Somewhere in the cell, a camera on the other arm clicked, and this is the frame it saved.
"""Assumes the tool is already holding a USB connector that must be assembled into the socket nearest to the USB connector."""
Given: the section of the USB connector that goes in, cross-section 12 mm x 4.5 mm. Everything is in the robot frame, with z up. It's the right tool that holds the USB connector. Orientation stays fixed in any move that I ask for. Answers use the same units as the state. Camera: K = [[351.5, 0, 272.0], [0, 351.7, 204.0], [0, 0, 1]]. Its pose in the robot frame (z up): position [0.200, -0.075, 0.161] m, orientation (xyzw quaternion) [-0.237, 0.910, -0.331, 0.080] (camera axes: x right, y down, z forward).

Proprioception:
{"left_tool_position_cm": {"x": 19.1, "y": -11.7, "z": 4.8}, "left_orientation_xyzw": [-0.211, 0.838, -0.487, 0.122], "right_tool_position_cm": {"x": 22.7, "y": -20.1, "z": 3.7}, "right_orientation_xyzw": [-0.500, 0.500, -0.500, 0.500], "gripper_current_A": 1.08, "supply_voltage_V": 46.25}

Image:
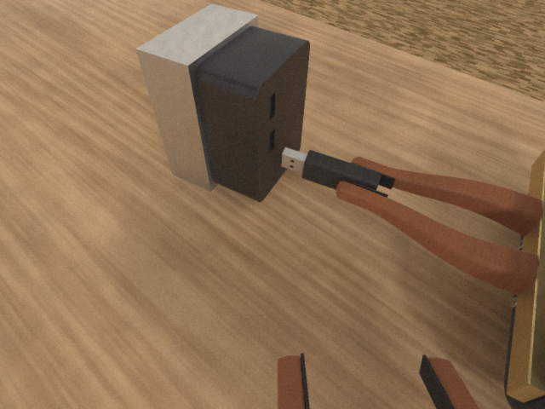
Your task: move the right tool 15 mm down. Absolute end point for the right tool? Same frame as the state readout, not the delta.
{"x": 22.7, "y": -20.1, "z": 2.2}
